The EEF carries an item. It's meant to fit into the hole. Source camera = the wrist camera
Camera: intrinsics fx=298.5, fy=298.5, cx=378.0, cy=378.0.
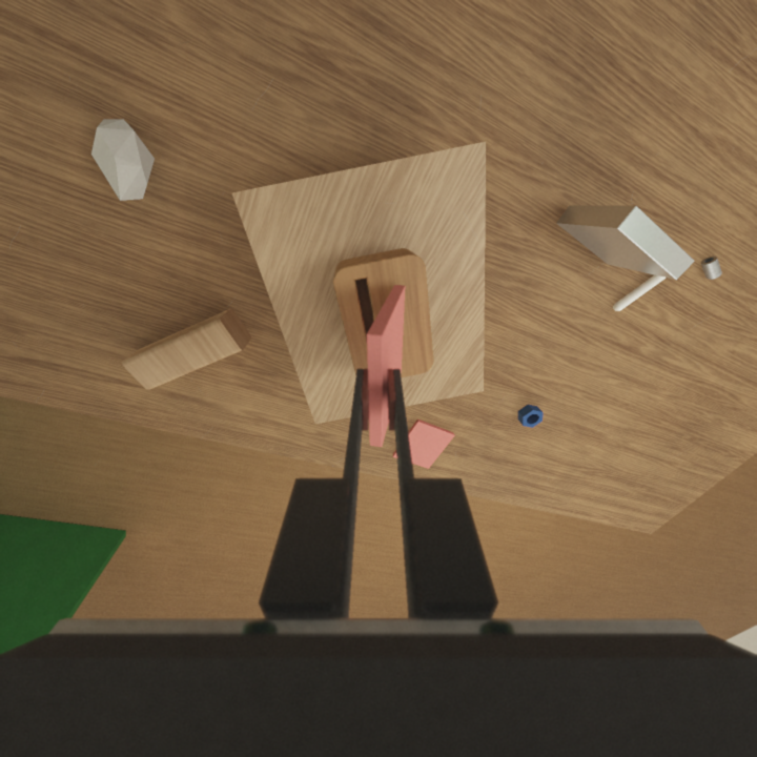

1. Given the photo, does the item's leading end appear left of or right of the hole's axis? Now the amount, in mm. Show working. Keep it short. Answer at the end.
Leading end at [398, 333], hole at [370, 328]
Gap along the axis ≈ 2.4 mm
Pushed straight in, it lands at [397, 331]
Its miss has a component of 25.3 px right
Scale that way ≈ 1.66 px/mm
Offset = 25.3 / 1.66 = 15.2 mm
Answer: right, 15.2 mm
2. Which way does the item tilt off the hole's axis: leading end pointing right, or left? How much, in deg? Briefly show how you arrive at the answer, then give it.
Leading end at [398, 333]
50 mm back along its center line: [382, 377]
If it were straight, that would be at [414, 373]
The difference has a component of 31.8 px left
At about 2.17 px/mm, that's 31.8 / 2.17 = 14.7 mm
Its tail end leans asin(14.7 / 50) = 17° that way, so its leading end points right
Answer: right, 17 deg
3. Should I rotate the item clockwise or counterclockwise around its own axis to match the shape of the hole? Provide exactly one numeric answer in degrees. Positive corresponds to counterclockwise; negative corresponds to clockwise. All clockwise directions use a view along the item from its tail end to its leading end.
+10
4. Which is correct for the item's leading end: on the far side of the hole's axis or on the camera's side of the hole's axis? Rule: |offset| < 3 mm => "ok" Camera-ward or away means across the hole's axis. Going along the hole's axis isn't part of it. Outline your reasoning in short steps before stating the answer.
Leading end at [398, 333], hole at [370, 328]
Gap along the axis ≈ 2.4 mm
Pushed straight in, it lands at [397, 331]
Its miss has a component of 11.3 px away from the camera
Scale that way ≈ 1.55 px/mm
Offset = 11.3 / 1.55 = 7.3 mm
Answer: far side
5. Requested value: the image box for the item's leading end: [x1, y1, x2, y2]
[392, 284, 405, 373]
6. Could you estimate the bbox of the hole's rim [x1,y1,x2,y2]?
[354, 277, 383, 370]
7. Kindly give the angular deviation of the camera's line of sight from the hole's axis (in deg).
21 deg
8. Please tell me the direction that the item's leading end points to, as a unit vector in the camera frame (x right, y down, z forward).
[0.20, -0.54, 0.82]
